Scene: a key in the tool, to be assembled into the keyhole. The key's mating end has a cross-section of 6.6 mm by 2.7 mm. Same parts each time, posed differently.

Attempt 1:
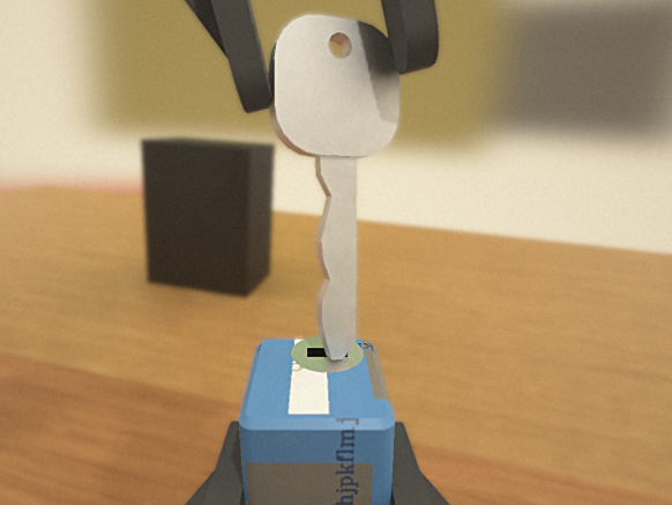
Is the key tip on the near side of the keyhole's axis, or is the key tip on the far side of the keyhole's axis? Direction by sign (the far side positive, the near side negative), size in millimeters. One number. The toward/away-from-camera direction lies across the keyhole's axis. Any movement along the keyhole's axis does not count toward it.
-2.3

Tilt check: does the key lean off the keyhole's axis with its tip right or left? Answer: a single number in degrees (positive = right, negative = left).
0.0

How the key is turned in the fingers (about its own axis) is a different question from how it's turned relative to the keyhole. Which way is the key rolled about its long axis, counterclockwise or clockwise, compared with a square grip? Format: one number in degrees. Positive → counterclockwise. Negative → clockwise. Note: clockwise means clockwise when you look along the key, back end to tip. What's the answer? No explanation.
20.8

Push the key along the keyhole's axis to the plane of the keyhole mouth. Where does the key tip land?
(334, 359)

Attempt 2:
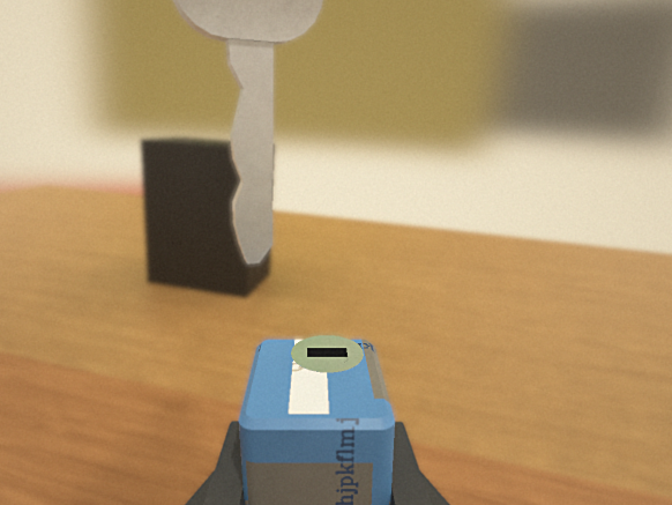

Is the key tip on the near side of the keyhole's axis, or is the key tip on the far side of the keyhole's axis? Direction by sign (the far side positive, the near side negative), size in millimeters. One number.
1.5

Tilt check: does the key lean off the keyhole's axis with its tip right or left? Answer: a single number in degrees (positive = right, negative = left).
-2.1

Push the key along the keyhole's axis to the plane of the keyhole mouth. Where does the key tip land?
(256, 350)

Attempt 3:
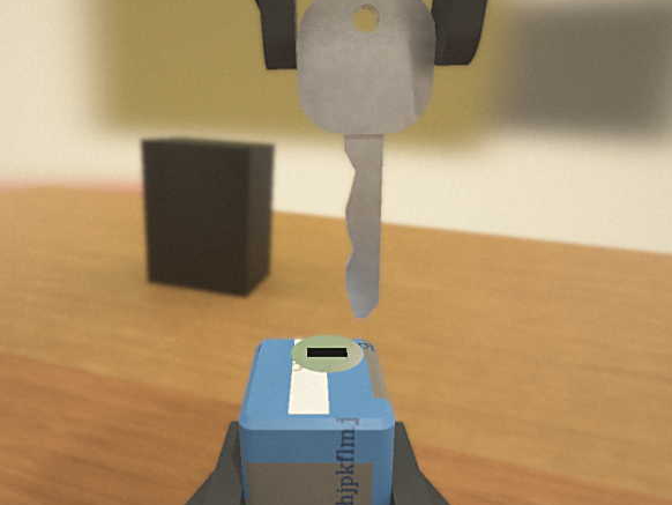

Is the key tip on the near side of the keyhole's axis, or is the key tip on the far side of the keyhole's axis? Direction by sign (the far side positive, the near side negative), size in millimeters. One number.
8.5

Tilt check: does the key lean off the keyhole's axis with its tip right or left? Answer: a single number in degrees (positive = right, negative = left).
0.3

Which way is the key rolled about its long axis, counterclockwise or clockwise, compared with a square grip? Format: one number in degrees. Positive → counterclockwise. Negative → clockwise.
0.0

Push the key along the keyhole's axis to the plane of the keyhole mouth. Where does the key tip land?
(359, 330)

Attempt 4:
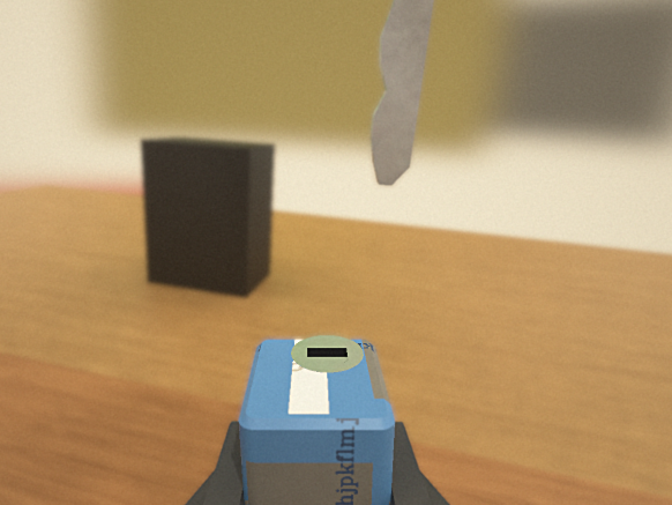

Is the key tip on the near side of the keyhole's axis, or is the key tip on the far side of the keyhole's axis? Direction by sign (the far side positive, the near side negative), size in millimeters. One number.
-0.7

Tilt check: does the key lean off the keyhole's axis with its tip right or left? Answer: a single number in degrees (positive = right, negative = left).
-4.8

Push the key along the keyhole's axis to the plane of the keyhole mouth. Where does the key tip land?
(377, 357)

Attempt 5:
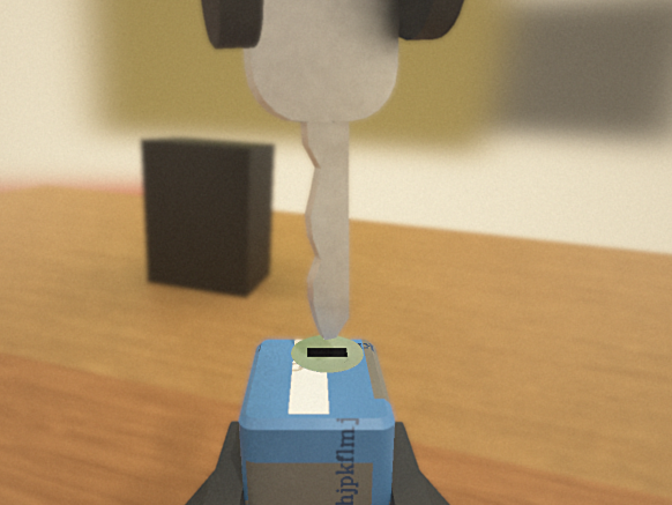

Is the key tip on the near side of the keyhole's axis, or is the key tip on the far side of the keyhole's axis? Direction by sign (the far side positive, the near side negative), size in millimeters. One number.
-3.9

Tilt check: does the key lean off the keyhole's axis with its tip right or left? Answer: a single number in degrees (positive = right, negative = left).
0.7

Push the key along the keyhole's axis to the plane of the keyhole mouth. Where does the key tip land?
(327, 364)
